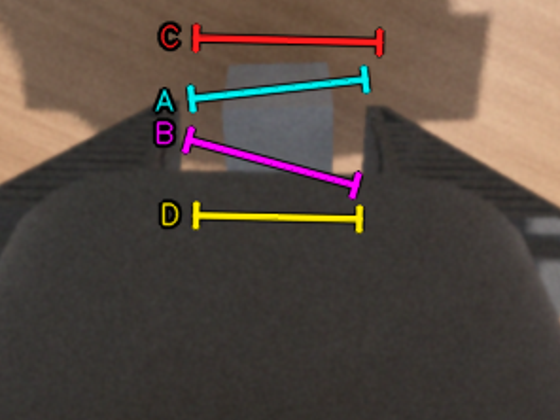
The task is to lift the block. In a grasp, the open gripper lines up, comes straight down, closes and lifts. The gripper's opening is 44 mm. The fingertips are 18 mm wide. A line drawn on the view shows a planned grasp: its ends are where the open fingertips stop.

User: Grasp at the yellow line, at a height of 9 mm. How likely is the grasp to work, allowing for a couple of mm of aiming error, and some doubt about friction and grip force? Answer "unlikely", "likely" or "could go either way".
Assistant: unlikely
